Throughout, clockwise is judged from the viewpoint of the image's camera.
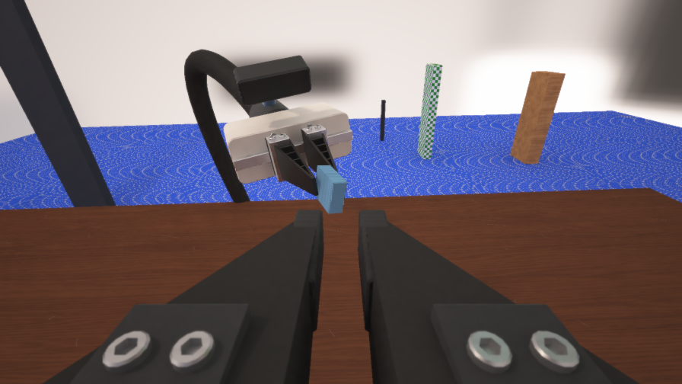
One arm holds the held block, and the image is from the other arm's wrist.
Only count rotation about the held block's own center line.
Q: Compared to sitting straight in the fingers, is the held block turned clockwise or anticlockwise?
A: clockwise
